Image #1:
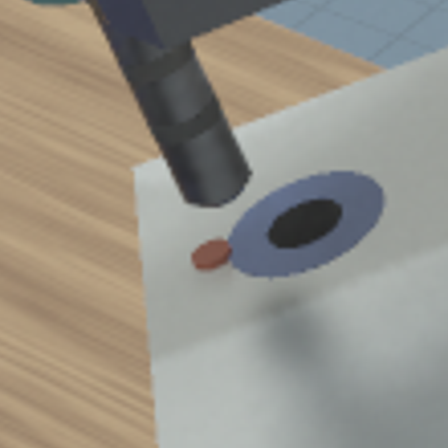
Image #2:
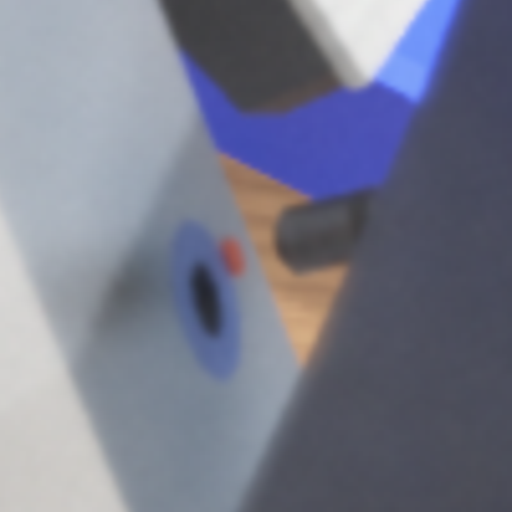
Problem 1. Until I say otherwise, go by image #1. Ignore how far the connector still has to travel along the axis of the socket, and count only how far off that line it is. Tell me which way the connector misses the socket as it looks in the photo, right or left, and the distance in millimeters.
Left, 2.9 millimeters
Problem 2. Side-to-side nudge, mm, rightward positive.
2.9 mm
